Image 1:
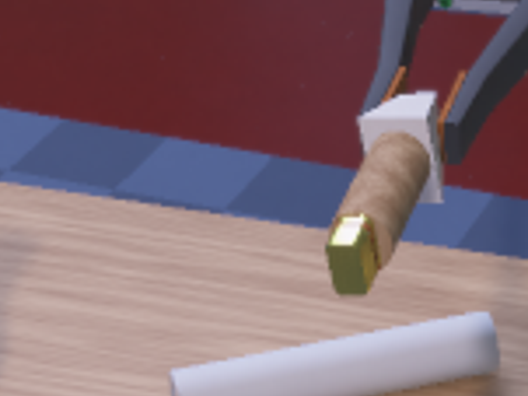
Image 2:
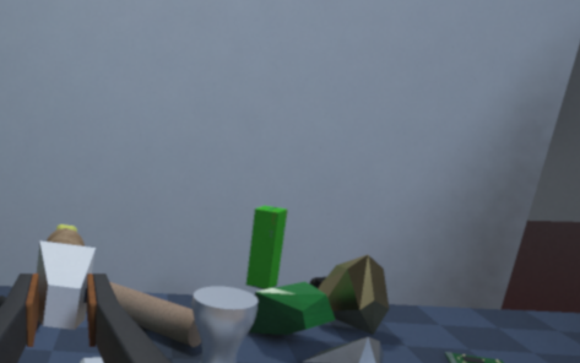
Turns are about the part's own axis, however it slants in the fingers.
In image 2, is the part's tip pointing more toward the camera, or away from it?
Away
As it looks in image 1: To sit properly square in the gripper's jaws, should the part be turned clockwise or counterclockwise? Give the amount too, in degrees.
Clockwise, 7°
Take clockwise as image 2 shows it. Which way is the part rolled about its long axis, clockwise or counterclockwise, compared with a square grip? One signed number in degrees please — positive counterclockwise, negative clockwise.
-7
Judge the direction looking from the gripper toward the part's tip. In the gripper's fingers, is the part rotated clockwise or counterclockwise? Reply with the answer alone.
Clockwise
